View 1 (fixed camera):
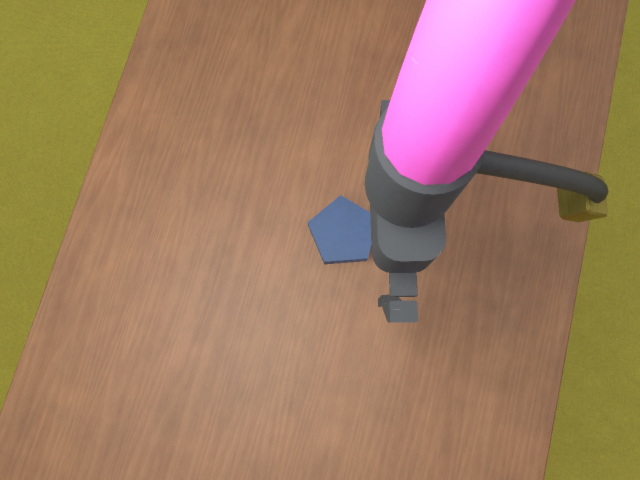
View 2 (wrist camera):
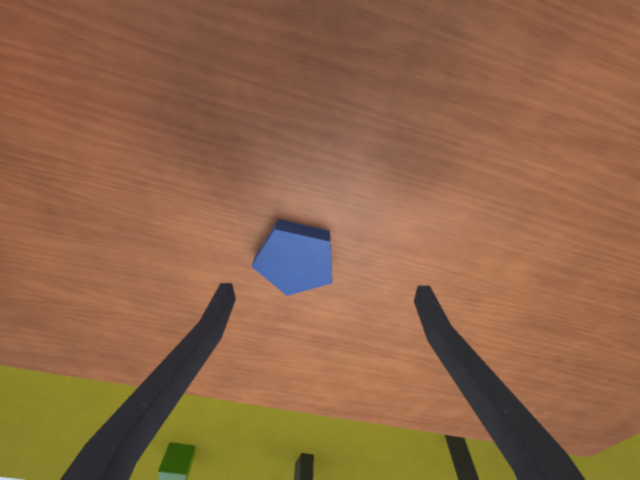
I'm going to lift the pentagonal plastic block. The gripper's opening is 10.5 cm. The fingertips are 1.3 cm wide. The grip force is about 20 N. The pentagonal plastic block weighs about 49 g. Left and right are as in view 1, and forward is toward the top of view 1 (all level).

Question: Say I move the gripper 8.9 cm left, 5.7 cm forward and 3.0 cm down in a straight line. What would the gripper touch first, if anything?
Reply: Nothing
